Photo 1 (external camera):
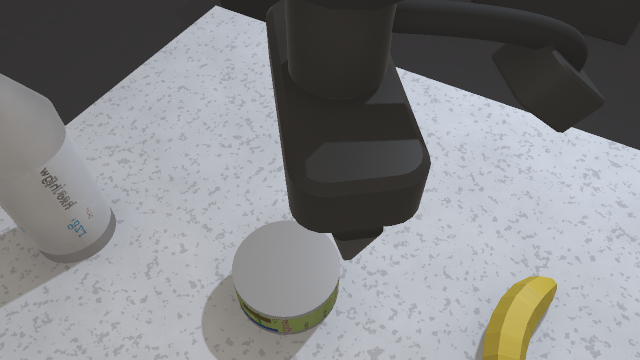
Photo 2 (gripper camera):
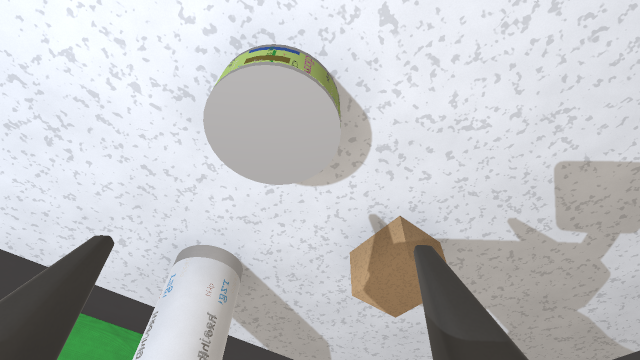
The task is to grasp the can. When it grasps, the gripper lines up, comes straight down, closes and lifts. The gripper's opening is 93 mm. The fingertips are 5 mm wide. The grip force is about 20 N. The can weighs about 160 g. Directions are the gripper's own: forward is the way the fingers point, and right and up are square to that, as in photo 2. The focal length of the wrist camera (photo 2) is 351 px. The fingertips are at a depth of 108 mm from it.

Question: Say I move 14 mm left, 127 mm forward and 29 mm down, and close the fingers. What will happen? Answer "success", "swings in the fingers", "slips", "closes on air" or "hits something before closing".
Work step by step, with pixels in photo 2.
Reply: Open fingertips: (203, 120) and (348, 124)
Their height above the table: 25 mm
Way in: clear.
The fingers overlap it by 10 mm from their tips.
Width at the pads: 84 mm
Once gripped, the pads press on it head-on.
Weight: about 160 g
Center of mass: (275, 118), 1 mm horizontally from the middle of where it's gripped
The pads can hold that.
Answer: success

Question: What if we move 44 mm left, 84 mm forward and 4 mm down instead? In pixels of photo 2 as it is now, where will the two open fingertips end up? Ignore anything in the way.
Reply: (110, 117) and (294, 121)

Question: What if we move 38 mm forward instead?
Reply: (160, 167) and (397, 173)

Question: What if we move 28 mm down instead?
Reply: (140, 292) and (399, 301)

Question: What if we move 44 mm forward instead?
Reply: (165, 158) and (394, 165)

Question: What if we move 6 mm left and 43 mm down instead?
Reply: (137, 315) and (378, 322)

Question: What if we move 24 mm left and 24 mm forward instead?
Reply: (78, 188) and (334, 196)

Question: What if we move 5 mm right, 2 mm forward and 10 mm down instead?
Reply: (141, 257) and (422, 266)

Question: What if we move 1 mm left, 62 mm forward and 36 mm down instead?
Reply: (195, 195) and (376, 200)
